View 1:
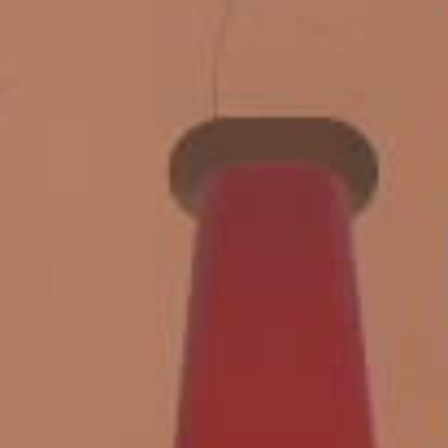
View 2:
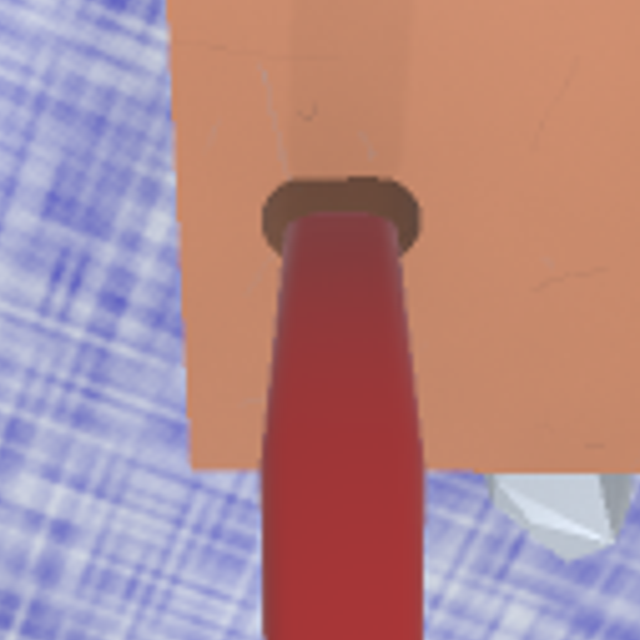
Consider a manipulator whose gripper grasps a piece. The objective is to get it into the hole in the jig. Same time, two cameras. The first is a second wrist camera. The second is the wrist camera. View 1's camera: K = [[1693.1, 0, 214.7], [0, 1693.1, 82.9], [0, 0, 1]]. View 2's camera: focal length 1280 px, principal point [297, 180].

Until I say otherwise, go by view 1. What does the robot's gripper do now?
It's lined up and straight, so guide it straight in.
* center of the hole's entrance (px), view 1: [273, 173]
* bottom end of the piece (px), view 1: [273, 177]
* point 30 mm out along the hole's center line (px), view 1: [274, 346]
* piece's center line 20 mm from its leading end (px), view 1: [273, 284]
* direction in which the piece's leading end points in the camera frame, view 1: [0.03, -0.34, 0.94]
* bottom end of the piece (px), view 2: [341, 223]
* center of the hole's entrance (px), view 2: [341, 221]
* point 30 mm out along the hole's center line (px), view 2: [341, 345]
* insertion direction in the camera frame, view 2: [0.03, -0.34, 0.94]
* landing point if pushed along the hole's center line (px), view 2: [341, 221]
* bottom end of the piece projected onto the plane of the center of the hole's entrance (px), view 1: [273, 173]

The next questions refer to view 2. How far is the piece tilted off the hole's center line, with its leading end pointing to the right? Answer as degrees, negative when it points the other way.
0

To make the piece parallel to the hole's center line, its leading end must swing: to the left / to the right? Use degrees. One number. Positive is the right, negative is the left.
0
